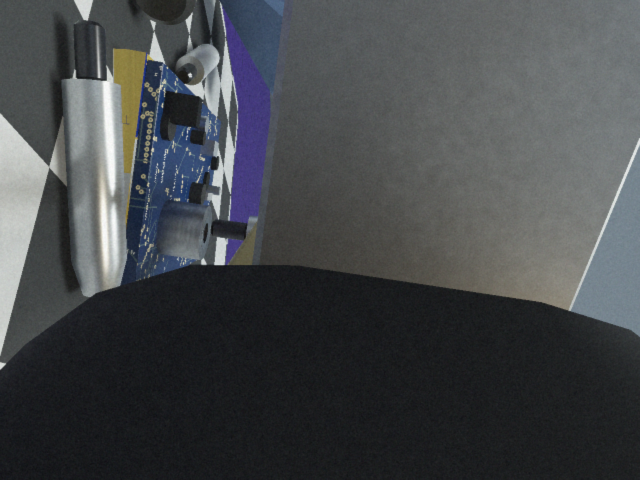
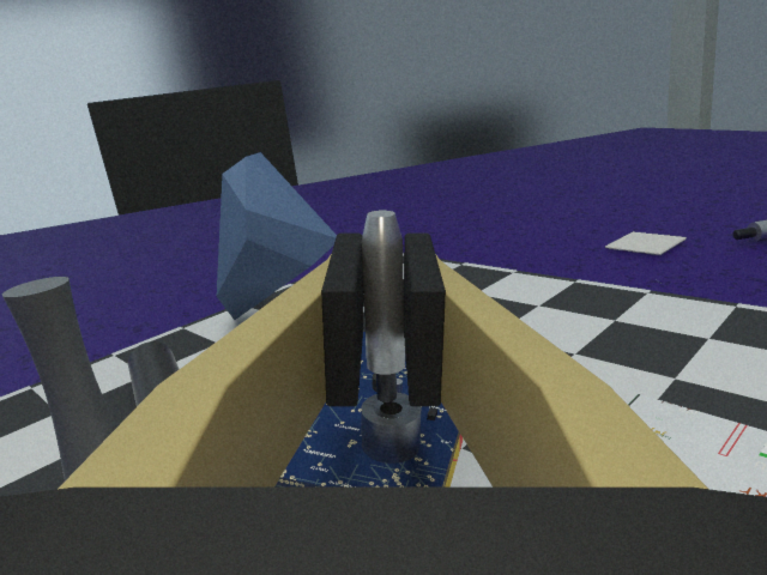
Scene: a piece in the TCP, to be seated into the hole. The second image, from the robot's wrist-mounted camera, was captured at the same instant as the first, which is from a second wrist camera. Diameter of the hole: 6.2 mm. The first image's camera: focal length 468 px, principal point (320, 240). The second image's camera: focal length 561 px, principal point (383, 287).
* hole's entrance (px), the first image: (205, 233)
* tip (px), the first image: (212, 227)
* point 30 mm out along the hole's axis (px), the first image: (304, 248)
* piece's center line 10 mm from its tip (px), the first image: (244, 231)
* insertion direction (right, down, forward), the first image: [-0.99, -0.15, -0.06]
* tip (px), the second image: (387, 399)
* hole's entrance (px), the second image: (391, 408)
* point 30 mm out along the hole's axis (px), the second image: (391, 308)
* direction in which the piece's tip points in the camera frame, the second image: [0.03, 0.93, 0.37]
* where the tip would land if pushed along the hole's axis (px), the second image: (387, 403)
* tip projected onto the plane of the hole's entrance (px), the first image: (207, 226)
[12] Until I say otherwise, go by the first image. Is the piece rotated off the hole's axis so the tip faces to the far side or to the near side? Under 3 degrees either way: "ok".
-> ok
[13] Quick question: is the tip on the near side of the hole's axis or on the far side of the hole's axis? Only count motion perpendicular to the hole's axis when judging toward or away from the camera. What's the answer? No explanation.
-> far side
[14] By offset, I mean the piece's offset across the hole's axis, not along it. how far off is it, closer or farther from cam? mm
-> farther, 1.7 mm
